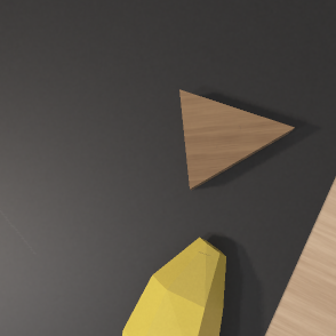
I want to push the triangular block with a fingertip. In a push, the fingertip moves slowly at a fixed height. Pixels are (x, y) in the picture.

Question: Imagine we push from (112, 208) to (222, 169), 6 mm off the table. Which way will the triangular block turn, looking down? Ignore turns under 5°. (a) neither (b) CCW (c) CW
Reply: b
